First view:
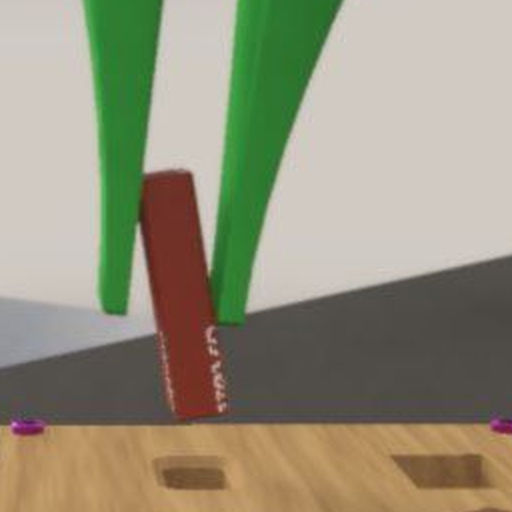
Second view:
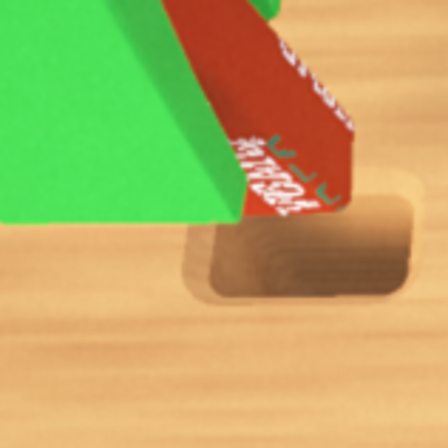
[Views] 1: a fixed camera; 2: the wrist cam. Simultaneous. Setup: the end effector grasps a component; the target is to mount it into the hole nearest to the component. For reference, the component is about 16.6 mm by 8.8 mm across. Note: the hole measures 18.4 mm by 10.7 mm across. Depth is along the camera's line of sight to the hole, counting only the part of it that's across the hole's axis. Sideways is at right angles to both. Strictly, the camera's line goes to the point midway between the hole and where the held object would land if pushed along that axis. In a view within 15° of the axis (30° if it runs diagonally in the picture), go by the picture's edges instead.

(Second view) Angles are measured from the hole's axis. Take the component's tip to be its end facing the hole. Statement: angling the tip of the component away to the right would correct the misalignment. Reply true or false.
false
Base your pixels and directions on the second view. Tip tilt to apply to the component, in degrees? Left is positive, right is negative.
+7°
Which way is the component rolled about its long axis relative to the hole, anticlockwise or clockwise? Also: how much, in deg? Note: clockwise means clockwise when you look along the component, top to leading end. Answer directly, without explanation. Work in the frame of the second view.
0°
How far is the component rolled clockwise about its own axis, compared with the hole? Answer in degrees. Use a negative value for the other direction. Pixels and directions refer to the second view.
0
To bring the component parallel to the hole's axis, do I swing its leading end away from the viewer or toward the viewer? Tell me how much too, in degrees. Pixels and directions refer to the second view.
toward, 7°
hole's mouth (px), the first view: [197, 472]
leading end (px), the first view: [198, 408]
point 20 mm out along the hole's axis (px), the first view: [199, 352]
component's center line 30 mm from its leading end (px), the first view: [169, 225]
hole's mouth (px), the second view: [305, 235]
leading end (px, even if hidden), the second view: [257, 166]
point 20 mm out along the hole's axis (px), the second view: [205, 97]
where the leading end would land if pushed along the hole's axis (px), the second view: [307, 235]
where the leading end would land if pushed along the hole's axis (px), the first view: [197, 472]
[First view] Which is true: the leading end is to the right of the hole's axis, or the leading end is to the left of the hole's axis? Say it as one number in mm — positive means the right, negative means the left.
0.0
